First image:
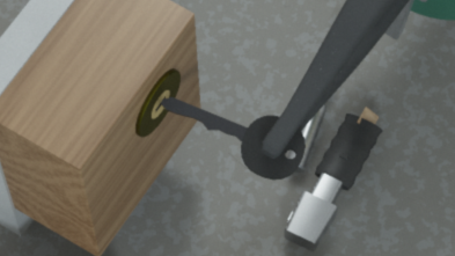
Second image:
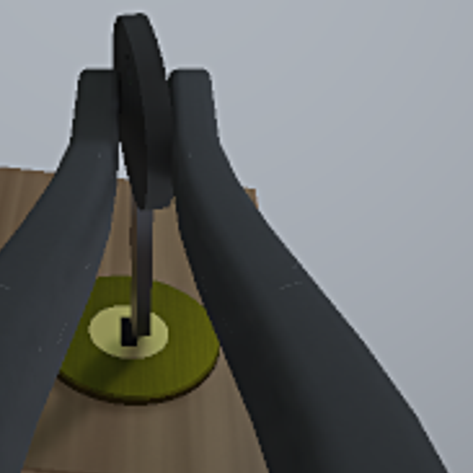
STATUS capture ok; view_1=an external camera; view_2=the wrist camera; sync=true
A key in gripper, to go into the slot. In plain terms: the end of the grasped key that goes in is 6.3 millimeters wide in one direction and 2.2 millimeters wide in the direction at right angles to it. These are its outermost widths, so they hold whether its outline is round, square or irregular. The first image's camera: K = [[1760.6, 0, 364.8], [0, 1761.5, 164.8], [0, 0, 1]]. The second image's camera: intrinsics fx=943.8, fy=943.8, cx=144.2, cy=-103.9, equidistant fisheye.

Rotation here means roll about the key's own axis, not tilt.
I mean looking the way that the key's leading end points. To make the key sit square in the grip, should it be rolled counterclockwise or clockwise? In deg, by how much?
11° clockwise

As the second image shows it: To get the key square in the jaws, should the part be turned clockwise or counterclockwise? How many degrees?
11° clockwise

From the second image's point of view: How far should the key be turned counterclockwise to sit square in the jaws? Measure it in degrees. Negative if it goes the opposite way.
-11
